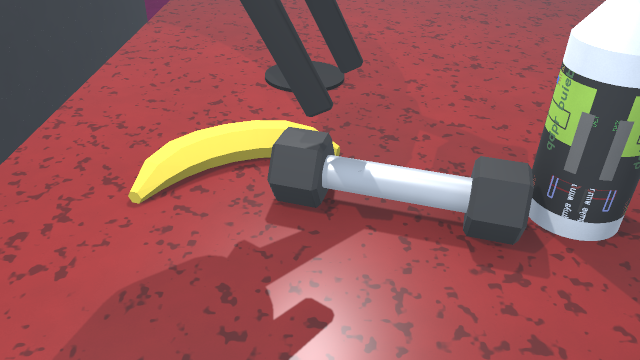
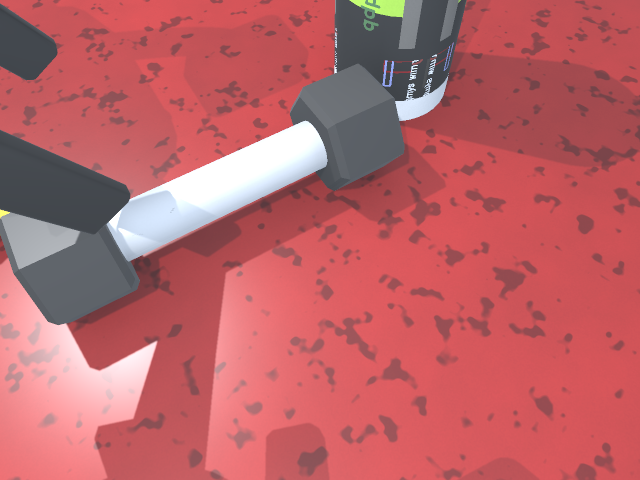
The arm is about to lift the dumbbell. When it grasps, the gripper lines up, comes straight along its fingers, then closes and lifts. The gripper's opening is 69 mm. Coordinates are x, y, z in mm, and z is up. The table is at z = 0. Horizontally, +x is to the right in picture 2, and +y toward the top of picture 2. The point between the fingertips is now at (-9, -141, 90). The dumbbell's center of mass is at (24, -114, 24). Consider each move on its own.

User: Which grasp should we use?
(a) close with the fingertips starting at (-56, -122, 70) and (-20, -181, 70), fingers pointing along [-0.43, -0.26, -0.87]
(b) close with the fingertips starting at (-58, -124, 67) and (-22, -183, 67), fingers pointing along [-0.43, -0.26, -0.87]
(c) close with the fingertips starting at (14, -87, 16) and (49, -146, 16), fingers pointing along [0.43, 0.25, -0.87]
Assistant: (c)

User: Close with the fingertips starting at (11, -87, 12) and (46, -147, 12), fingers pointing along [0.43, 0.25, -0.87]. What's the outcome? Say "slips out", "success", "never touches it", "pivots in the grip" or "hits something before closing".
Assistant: success

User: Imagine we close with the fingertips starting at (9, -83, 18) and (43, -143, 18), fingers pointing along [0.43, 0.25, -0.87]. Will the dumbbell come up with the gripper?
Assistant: Yes.

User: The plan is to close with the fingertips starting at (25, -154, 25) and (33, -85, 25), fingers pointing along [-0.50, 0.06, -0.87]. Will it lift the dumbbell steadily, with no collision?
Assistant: No.

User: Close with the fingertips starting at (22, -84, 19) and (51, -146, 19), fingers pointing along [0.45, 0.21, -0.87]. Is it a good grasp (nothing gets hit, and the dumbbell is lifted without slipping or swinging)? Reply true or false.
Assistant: true

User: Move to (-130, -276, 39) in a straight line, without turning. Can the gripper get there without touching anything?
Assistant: Yes.

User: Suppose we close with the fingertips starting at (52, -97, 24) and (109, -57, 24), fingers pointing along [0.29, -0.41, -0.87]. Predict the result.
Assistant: A finger hits the bottle on the way in.
